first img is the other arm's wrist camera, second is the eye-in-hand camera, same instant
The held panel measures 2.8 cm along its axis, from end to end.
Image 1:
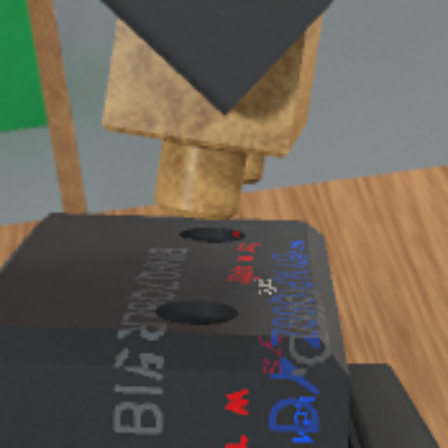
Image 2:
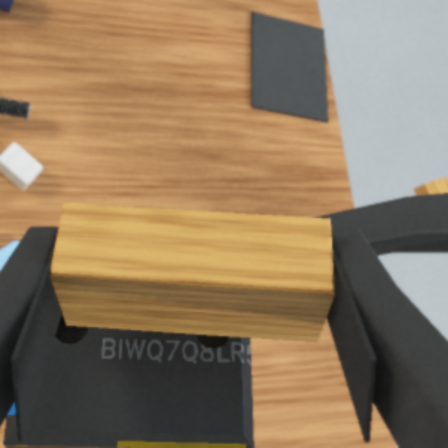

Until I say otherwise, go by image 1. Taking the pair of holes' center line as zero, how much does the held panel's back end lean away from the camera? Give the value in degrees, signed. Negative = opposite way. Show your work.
Leading end at x=213, y=194
10 mm back along its center line: x=229, y=86
If it were straight, that would be at x=215, y=85
The difference has a component of 1.0 px further from the camera
At about 1.26 px/mm, that's 1.0 / 1.26 = 0.8 mm
Its back end leans asin(0.8 / 10) = 5° that way, so its leading end points nearer to the camera
Final answer: 5
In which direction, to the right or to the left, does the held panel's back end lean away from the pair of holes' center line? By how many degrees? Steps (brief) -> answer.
Leading end at x=213, y=194
10 mm back along its center line: x=229, y=86
If it were straight, that would be at x=215, y=85
The difference has a component of 14.1 px to the right
At about 11.02 px/mm, that's 14.1 / 11.02 = 1.3 mm
Its back end leans asin(1.3 / 10) = 7° that way, so its leading end points to the left
Final answer: 7° right
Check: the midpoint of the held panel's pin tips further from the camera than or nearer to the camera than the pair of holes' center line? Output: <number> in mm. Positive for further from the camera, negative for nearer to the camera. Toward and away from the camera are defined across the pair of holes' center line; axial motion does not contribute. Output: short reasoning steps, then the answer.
Image 1: leading end at x=213, y=194, pair of holes at x=205, y=269
Image 2: leading end at x=193, y=311, pair of holes at x=142, y=328
Let g be the gap along the axis, d the offset away from image 1's camera, and s the offset to the right in image 1
s ≈ 0.6 mm
In image 1 it looks 6.8 mm out along the axis: 0.97 g + 0.26 d = 6.8
In image 2 it looks 9.8 mm across the axis (right is positive): -0.99 d - 0.11 s = 9.8
Solving: g = 9.7 mm, d = -10.0 mm
Final answer: -10.0
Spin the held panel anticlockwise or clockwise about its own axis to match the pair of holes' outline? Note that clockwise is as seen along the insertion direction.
Anticlockwise
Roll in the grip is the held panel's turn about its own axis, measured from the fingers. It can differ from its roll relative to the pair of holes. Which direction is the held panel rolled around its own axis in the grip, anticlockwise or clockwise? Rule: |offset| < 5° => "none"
none
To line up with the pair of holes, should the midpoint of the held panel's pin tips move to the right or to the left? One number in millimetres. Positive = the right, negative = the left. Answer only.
-0.6
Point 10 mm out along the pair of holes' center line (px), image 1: x=207, y=170
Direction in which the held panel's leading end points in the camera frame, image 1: [-0.14, 0.99, 0.05]
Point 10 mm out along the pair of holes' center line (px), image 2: x=143, y=315
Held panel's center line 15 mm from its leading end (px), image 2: x=193, y=279
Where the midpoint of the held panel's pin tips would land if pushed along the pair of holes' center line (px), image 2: x=189, y=324
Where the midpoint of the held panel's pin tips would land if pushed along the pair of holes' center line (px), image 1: x=211, y=297
